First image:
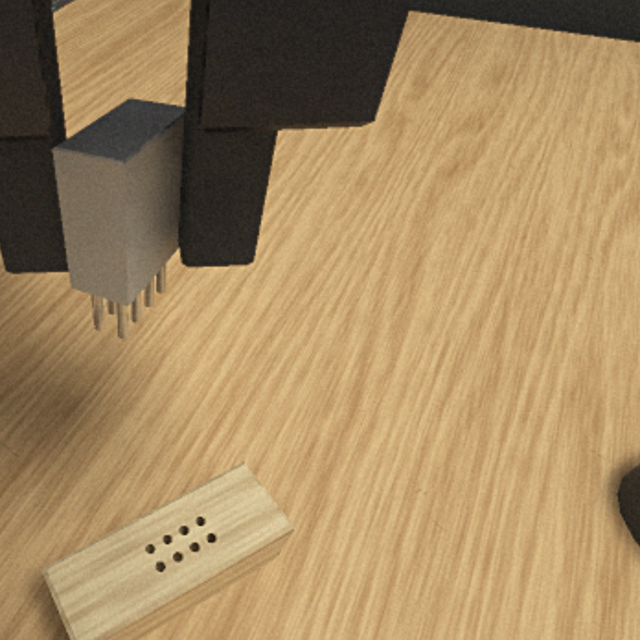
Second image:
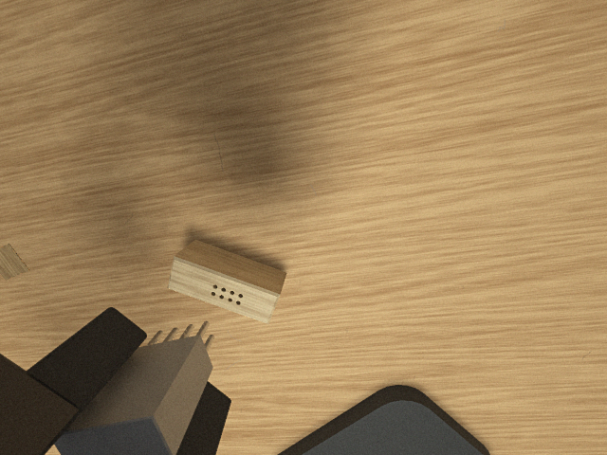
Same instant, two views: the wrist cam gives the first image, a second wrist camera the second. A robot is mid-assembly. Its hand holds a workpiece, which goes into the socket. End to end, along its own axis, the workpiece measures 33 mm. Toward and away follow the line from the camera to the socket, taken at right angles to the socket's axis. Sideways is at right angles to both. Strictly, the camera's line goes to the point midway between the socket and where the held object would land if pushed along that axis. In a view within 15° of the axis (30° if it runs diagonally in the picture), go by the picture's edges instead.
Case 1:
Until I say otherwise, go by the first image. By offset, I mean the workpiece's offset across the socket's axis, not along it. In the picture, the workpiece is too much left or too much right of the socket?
Too much left

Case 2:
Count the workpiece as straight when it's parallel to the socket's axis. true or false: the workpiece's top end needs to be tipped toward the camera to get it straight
true

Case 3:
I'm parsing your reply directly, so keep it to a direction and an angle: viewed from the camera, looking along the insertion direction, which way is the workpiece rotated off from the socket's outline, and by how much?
counterclockwise 33°

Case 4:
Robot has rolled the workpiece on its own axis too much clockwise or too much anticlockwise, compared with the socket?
anticlockwise

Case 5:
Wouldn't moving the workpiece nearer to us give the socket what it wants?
Yes

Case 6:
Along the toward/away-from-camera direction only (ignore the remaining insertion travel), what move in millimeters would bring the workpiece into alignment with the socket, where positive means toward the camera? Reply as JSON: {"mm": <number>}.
{"mm": 25.0}

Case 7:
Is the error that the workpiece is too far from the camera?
Yes

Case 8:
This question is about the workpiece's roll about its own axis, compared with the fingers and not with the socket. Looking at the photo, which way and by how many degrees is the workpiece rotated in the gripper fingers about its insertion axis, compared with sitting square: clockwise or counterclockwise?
clockwise, 30°

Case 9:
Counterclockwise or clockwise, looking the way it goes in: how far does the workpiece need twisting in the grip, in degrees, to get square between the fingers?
counterclockwise, 30 degrees
